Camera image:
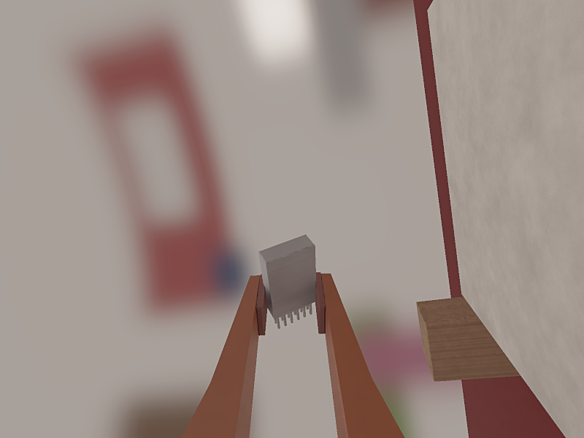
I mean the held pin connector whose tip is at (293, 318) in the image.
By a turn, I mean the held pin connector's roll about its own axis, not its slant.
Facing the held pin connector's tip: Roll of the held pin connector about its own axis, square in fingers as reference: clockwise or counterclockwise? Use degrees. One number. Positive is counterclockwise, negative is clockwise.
-25

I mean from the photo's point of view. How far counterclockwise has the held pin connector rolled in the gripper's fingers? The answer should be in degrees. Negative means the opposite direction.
25

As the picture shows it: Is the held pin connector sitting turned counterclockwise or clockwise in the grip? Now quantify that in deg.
counterclockwise, 25 degrees
